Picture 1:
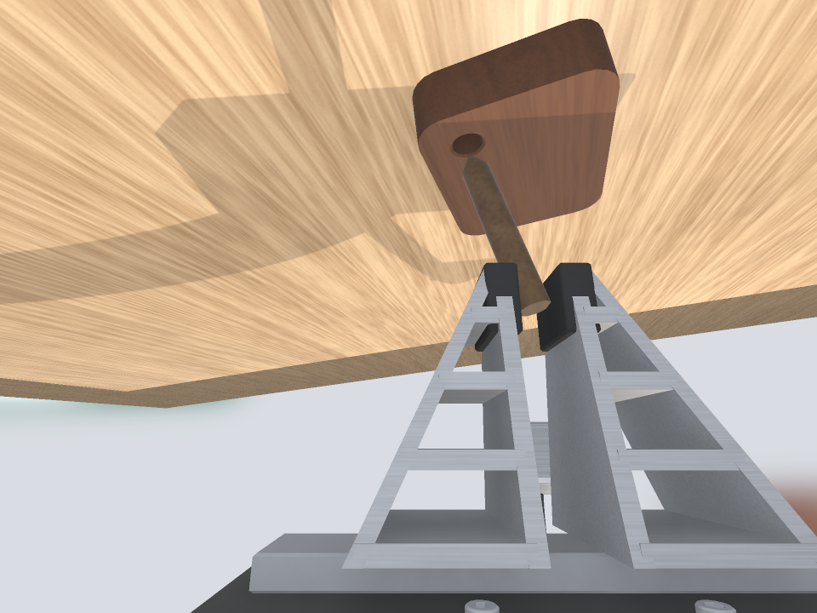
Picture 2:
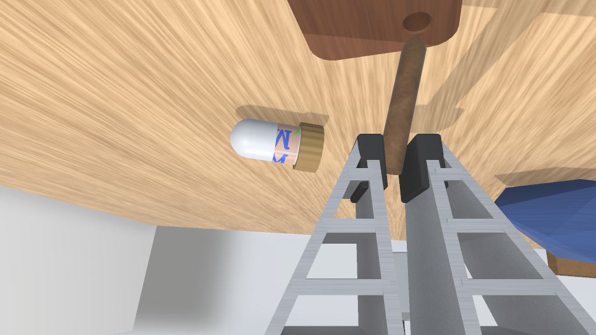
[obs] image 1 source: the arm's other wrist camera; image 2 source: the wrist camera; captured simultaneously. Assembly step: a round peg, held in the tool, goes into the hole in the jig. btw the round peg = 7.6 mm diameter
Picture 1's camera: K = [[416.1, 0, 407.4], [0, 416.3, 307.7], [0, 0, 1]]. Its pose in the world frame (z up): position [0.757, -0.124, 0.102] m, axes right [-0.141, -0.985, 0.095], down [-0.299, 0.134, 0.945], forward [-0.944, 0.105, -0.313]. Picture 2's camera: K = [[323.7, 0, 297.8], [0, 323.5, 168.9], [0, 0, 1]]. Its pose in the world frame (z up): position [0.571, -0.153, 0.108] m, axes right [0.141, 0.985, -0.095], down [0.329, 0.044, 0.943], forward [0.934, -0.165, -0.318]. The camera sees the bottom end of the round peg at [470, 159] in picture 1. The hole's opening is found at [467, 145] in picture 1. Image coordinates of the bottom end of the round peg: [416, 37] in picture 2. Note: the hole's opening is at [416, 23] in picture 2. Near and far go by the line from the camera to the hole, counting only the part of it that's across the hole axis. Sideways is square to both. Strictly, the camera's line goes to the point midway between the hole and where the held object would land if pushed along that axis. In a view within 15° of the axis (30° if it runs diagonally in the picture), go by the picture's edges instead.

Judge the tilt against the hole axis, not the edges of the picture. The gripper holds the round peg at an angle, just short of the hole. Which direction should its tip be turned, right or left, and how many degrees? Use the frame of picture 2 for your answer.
Left, 11 degrees

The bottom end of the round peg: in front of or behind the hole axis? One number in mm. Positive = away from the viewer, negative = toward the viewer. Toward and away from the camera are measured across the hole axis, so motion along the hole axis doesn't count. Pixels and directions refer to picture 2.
+1

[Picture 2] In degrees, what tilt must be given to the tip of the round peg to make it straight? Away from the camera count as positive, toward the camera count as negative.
+2°

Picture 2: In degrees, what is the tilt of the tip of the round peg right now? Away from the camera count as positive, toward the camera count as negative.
-2°
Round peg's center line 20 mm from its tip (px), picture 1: [495, 217]
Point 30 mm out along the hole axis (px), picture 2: [419, 103]
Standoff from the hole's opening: 5 mm
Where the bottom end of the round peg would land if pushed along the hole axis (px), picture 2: [416, 24]
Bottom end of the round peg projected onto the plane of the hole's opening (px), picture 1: [467, 144]

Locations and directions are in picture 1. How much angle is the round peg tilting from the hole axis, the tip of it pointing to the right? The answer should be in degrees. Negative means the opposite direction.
-11

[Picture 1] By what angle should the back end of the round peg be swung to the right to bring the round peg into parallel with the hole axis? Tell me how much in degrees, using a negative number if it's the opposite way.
-11
